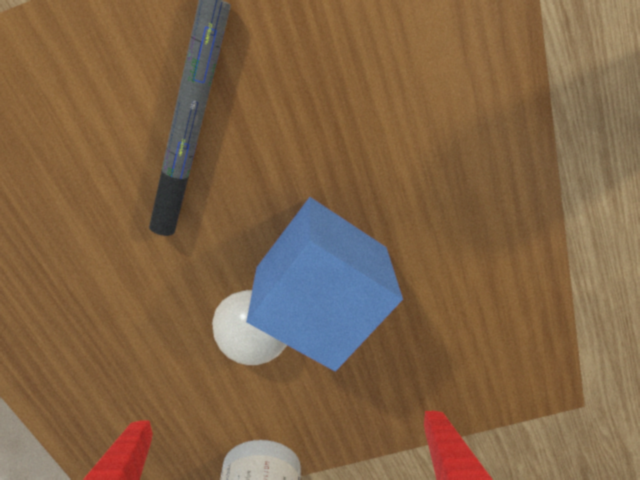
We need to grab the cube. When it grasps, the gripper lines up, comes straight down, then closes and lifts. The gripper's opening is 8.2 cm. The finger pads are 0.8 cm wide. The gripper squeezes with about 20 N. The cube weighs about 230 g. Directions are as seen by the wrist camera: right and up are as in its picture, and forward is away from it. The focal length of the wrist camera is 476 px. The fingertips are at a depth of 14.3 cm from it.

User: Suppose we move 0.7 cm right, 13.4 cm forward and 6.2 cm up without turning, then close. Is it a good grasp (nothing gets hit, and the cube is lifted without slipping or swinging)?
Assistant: No.
